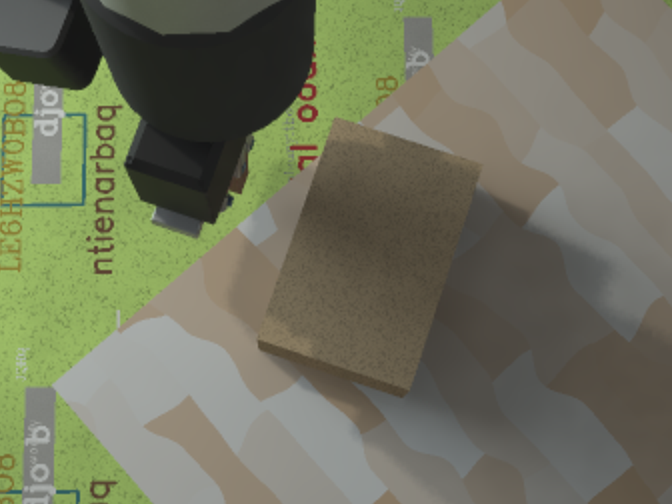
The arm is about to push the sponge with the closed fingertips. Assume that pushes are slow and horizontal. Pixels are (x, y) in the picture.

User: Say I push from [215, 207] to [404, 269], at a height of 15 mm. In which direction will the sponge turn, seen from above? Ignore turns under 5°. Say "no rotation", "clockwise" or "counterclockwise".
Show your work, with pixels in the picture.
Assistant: In the picture, it goes mostly right.
The center of mass is at [368, 258].
The push's line passes through the center of mass.
Pushing right, through the center of mass, slides it with almost no turn.
Answer: no rotation
